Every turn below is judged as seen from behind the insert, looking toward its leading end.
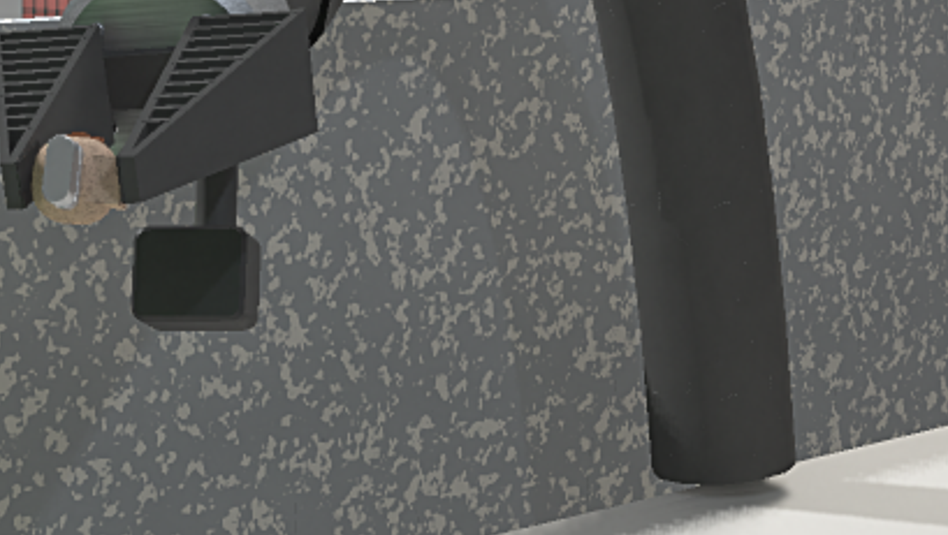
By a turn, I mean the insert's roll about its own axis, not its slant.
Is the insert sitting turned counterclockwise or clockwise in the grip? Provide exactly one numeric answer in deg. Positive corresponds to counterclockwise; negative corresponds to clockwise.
7.5
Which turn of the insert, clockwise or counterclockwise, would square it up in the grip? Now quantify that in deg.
clockwise, 7.5 degrees
